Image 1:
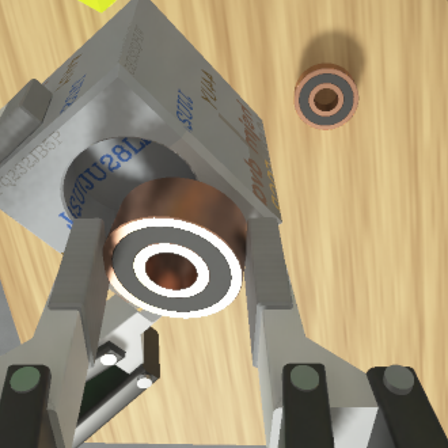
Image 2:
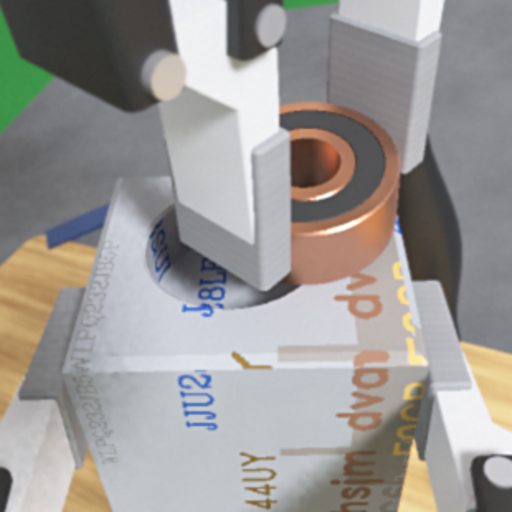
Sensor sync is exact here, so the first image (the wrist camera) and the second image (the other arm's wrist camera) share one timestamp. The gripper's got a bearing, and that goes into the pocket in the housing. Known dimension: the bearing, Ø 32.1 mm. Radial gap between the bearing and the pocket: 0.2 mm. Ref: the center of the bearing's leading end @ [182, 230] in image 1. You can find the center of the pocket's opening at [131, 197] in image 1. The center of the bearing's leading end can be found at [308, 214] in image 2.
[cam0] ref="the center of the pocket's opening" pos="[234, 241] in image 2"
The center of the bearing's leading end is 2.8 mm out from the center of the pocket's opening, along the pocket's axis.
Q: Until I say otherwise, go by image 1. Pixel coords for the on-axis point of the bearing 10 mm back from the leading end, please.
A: [174, 259]
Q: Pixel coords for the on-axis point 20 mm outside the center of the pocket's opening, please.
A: [121, 254]
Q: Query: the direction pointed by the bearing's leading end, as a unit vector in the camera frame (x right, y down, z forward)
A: [0.15, -0.58, 0.80]
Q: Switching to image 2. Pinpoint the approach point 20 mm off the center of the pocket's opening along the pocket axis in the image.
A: [226, 151]
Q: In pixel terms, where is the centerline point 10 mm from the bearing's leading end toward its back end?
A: [306, 177]
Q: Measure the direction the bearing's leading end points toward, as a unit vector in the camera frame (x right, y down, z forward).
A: [0.06, 0.64, 0.77]
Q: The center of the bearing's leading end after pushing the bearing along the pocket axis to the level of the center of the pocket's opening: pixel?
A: [308, 226]
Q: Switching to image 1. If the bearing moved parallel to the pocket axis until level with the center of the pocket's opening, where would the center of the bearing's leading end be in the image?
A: [182, 222]
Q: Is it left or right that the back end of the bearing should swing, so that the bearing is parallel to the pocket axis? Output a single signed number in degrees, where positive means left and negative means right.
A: -8.7
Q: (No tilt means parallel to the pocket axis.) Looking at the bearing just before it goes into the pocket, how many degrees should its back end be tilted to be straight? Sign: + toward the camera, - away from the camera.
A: +4.1°
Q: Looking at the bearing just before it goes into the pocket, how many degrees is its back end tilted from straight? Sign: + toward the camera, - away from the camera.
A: -4.1°
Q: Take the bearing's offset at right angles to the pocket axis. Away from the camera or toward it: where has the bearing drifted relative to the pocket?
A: Away from it
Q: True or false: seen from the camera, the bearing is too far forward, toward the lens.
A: False
